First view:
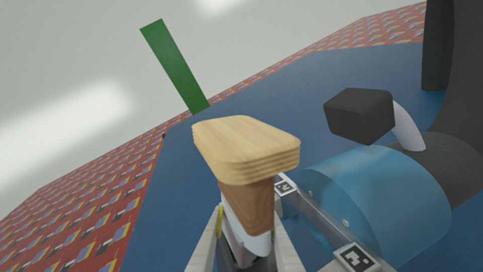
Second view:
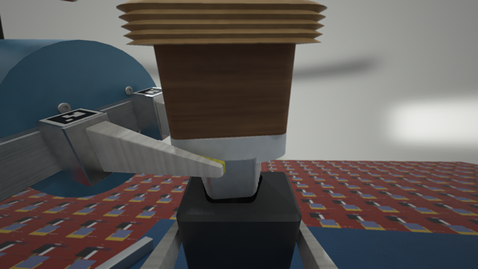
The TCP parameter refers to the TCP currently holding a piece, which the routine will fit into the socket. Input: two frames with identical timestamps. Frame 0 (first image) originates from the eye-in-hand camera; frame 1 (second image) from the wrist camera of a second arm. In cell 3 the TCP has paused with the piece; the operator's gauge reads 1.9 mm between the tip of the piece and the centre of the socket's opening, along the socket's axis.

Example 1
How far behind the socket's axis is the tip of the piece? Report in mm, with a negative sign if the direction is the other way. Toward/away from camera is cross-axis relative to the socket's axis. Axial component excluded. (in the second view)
0
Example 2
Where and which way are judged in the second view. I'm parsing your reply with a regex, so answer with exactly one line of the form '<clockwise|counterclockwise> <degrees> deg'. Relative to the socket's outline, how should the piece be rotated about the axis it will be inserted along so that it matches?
clockwise 5 deg
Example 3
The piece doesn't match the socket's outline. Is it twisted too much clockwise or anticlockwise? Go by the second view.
anticlockwise
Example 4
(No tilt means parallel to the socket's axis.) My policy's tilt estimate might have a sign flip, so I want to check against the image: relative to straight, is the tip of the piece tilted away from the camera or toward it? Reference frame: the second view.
The tip is tilted toward the camera.
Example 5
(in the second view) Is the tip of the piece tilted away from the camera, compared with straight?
No
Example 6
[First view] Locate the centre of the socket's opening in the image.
(244, 242)
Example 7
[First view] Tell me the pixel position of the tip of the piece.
(244, 240)
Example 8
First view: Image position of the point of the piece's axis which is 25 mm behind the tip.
(242, 207)
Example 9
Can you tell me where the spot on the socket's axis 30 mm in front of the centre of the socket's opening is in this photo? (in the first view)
(243, 202)
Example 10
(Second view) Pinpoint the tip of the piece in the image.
(231, 184)
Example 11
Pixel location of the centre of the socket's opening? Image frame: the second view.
(231, 187)
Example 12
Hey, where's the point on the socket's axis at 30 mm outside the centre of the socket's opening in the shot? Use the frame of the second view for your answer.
(230, 133)
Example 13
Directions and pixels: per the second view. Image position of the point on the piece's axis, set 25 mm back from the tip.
(229, 139)
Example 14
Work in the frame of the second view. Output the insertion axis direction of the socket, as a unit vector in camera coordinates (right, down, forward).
[0.00, 0.89, 0.46]
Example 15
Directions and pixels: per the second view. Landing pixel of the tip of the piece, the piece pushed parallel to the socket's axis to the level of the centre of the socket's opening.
(231, 187)
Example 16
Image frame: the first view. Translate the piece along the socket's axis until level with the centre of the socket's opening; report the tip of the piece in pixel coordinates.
(244, 242)
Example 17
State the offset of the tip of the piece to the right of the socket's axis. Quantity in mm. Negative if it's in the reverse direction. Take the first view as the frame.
0
